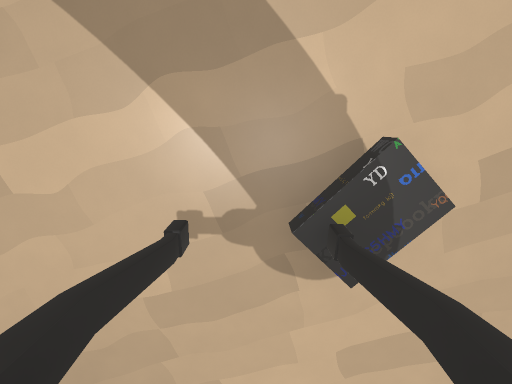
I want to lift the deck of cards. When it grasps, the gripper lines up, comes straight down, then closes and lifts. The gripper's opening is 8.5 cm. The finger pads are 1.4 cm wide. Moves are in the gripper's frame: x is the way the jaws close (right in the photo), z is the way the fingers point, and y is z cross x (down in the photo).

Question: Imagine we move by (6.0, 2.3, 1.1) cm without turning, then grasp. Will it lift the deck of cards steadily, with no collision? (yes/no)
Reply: no

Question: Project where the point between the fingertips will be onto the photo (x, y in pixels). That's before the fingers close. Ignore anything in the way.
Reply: (344, 259)
